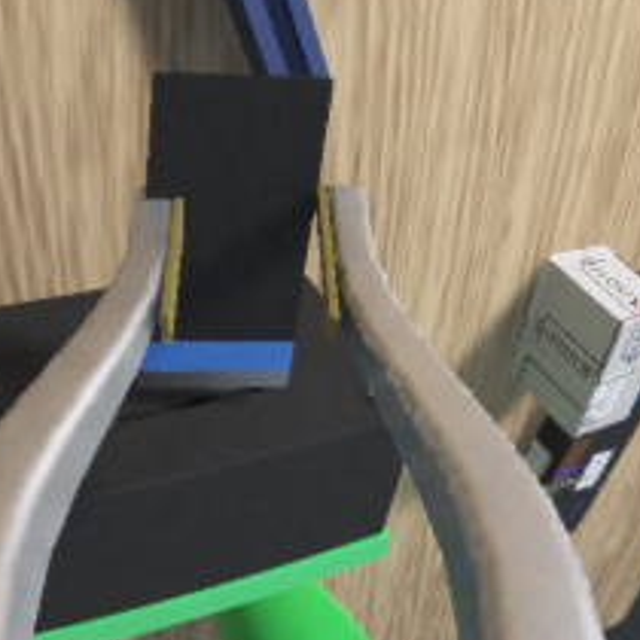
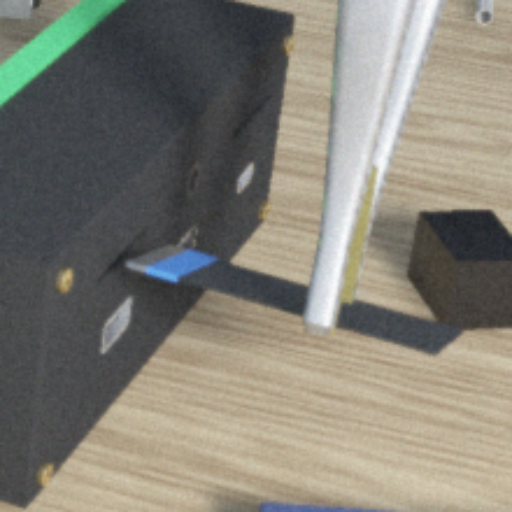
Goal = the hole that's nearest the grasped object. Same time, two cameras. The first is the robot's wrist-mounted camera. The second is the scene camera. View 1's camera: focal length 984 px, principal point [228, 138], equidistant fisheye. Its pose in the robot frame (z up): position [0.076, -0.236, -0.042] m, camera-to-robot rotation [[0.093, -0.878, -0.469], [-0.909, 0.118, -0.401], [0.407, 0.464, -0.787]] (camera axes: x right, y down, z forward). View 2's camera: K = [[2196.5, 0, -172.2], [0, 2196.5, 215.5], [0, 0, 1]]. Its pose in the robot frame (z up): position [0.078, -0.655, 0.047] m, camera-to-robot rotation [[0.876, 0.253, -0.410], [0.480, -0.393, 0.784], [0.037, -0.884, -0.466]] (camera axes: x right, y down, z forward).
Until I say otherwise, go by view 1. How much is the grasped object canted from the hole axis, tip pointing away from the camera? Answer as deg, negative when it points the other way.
-1
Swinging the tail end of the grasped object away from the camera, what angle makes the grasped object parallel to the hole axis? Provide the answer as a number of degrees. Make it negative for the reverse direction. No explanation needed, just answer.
-1
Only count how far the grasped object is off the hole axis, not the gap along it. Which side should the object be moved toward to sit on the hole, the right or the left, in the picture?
left
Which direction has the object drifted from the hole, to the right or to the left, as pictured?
It has drifted to the right.
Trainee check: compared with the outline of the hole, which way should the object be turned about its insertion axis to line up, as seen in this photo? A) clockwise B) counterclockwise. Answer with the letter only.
B
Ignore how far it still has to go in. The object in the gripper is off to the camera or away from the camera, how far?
To the camera, 1 mm.
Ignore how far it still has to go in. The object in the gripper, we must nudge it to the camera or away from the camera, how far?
Away from the camera, 1 mm.
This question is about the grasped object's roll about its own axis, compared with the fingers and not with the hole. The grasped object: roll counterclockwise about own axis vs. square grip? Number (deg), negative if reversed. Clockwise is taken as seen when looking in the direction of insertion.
+8
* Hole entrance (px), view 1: [191, 402]
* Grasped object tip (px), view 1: [211, 385]
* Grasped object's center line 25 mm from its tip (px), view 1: [224, 269]
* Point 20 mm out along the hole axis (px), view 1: [199, 316]
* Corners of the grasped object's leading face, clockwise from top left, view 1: [135, 383], [285, 382], [286, 386], [136, 388]
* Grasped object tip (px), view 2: [148, 255]
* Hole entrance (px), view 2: [124, 254]
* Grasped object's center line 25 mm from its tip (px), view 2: [272, 291]
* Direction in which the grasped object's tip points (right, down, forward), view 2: [-0.88, -0.26, 0.40]
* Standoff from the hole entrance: 6 mm
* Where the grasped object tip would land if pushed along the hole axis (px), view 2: [121, 247]
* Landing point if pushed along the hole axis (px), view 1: [209, 409]
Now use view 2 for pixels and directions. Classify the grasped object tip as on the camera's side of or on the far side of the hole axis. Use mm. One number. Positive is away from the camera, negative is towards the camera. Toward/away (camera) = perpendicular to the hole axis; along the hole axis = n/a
-3
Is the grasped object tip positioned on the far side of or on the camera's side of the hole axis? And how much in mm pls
3 mm to the camera's side
